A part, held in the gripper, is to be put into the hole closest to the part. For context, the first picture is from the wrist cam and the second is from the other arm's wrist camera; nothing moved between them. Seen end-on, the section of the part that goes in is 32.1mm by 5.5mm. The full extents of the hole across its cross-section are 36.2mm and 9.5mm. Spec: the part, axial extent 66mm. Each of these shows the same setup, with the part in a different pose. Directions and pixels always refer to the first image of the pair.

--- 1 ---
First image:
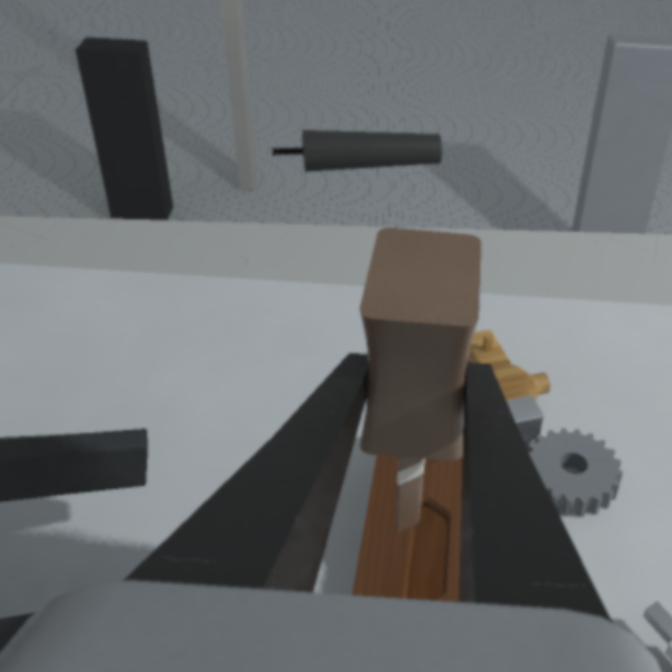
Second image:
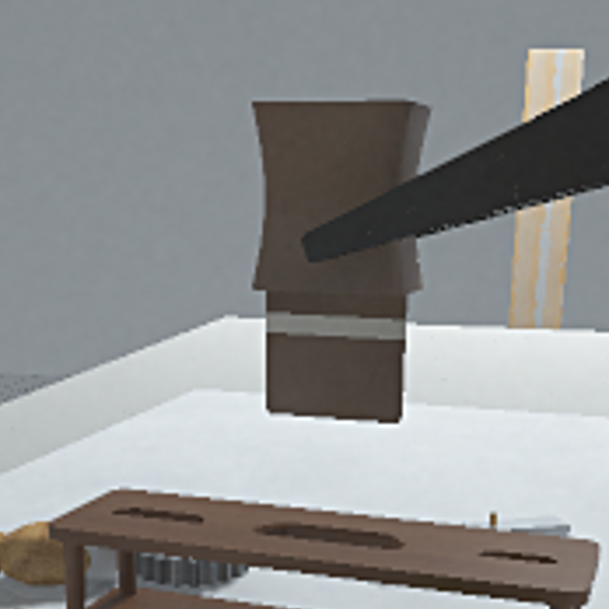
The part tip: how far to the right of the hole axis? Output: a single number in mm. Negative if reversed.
-5.6
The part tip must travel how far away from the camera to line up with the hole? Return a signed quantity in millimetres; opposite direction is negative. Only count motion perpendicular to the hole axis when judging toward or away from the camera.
2.2
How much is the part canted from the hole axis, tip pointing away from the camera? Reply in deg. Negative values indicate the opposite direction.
0
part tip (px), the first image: (412, 484)
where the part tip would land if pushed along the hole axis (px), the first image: (407, 556)
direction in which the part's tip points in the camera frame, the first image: [-0.09, 0.81, 0.58]

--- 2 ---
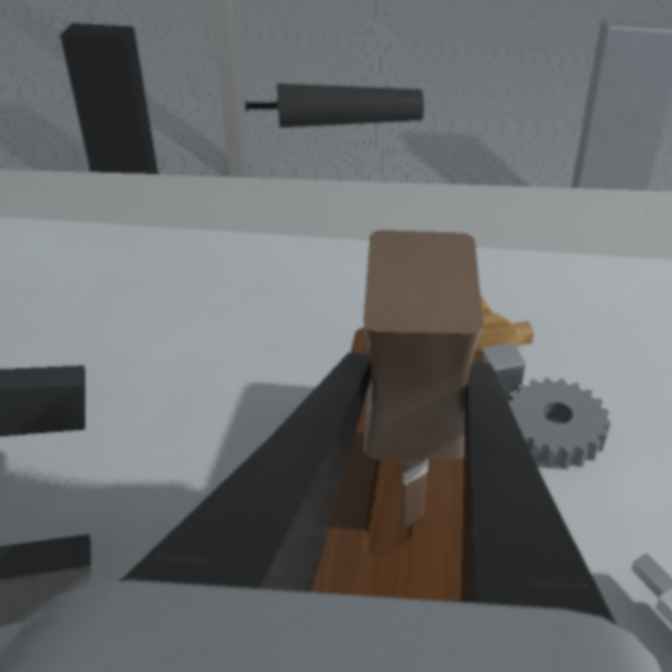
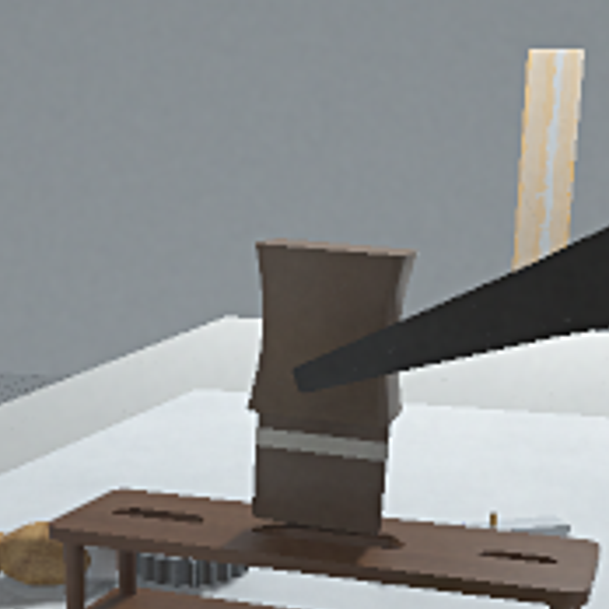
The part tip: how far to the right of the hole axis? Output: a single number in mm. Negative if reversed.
4.7
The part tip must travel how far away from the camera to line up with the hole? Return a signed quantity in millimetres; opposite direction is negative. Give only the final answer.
-4.4
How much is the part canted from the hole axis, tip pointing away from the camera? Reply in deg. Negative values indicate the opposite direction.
3
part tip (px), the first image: (412, 478)
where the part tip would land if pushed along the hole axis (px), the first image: (412, 481)
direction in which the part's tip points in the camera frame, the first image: [-0.09, 0.77, 0.63]

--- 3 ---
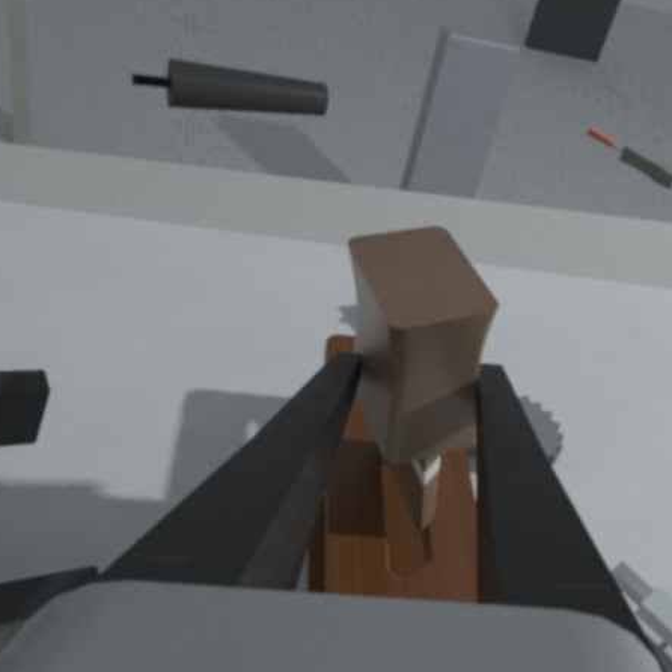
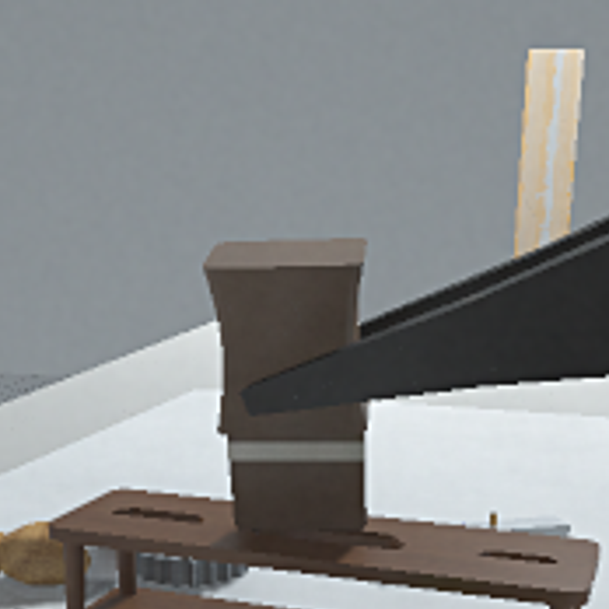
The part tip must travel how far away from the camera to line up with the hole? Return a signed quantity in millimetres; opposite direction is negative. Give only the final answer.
-7.7
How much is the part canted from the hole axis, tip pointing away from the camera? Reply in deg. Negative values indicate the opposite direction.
4
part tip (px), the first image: (408, 484)
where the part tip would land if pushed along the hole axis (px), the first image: (407, 487)
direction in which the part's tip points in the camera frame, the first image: [-0.09, 0.81, 0.58]

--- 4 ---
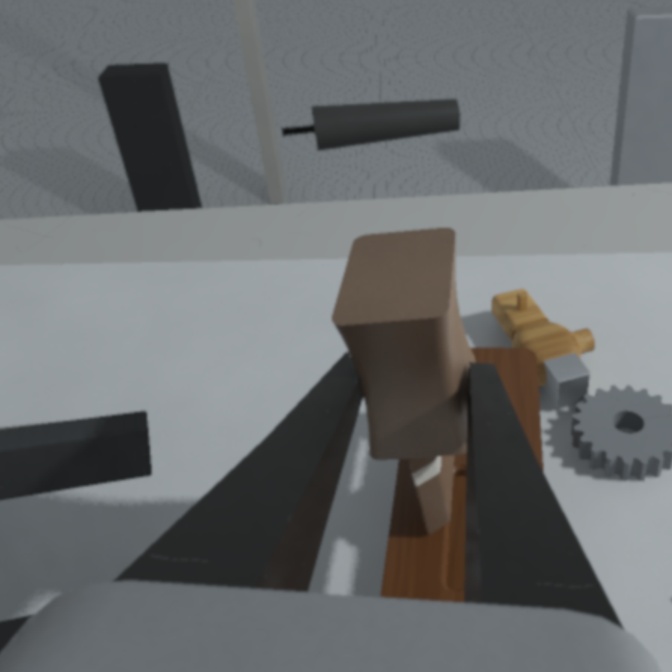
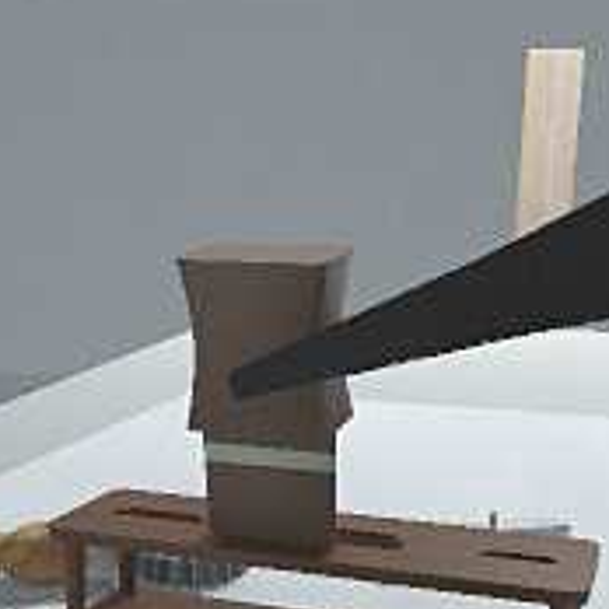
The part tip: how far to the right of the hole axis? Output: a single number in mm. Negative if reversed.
-6.1
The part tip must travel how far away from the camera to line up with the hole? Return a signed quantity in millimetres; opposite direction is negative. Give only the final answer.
-11.9
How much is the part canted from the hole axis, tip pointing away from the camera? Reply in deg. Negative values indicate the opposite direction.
-1
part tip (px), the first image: (442, 485)
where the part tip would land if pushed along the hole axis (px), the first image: (442, 486)
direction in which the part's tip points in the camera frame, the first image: [0.11, 0.81, 0.58]

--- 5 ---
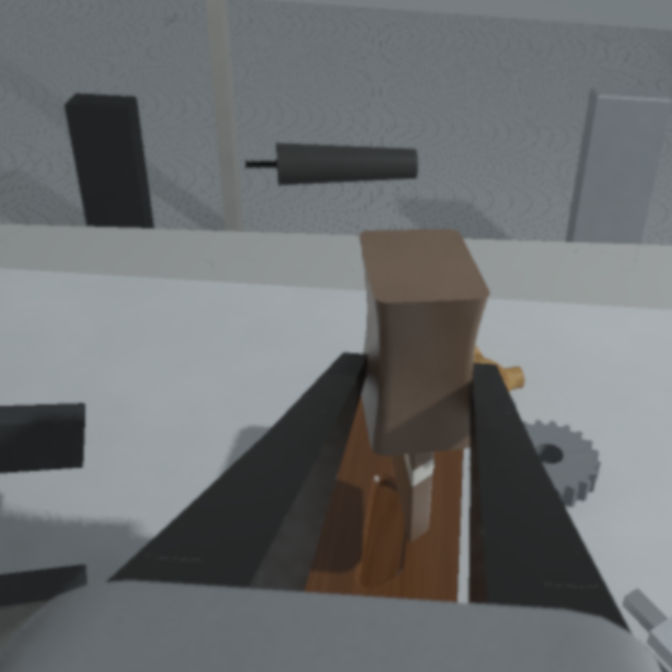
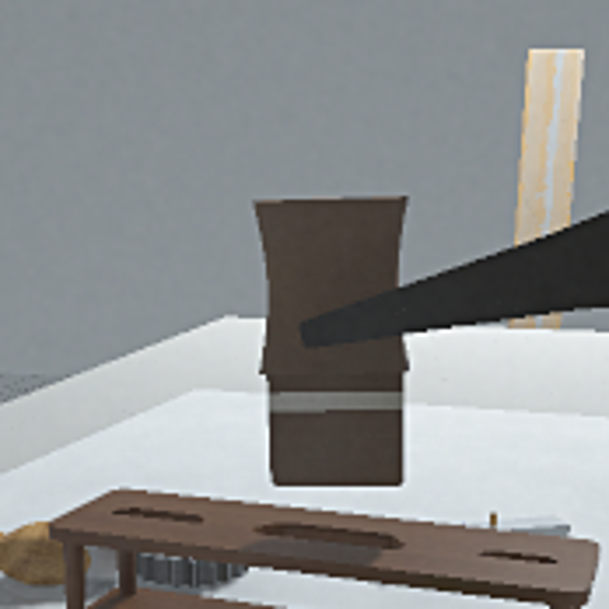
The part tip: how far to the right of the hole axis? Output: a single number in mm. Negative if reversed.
5.6
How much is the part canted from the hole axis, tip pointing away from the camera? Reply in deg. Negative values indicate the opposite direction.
-2
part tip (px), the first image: (409, 496)
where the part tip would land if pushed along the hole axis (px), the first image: (407, 528)
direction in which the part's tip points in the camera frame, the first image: [-0.08, 0.87, 0.48]

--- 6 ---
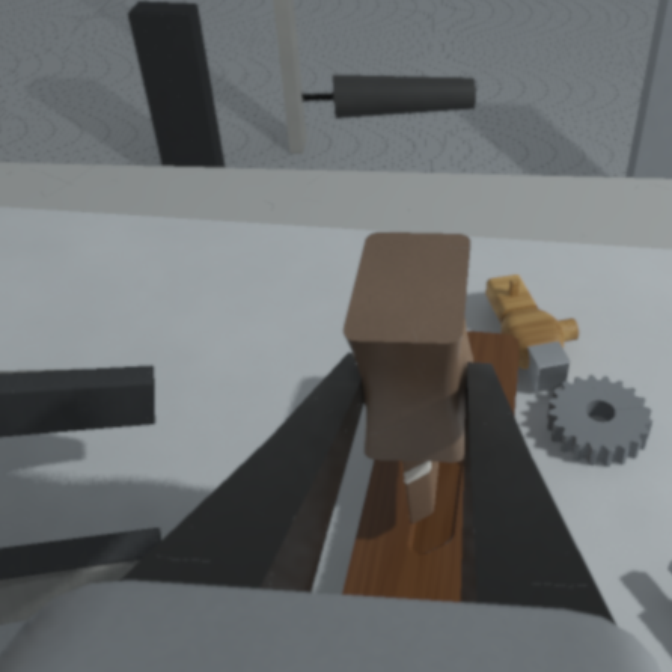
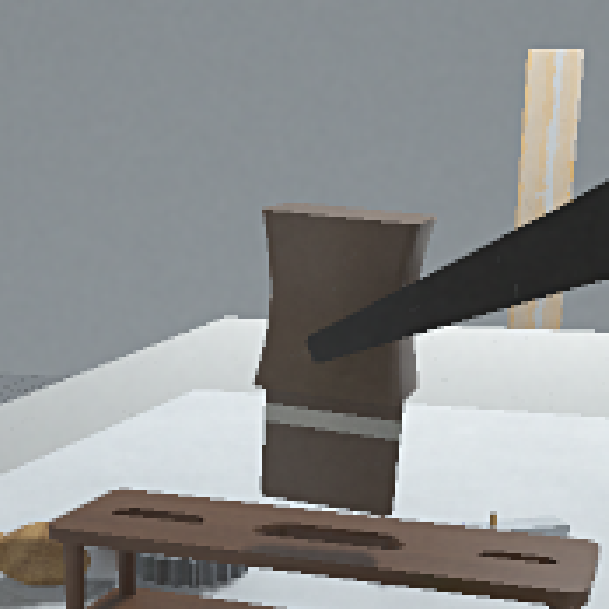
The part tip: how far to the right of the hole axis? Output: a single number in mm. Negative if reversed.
-2.9
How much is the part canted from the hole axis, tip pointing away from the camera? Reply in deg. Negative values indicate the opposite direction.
4
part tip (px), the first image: (427, 472)
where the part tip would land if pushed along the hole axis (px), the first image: (427, 493)
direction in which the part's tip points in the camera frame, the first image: [0.00, 0.74, 0.67]
